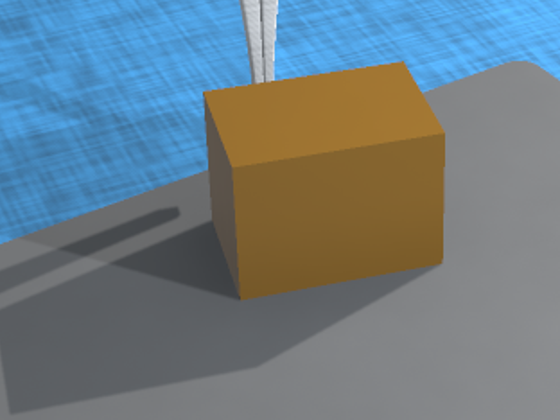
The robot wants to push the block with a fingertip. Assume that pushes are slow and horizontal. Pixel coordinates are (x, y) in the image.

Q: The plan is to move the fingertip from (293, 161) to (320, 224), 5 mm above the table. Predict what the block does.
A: It slides along with almost no turn.
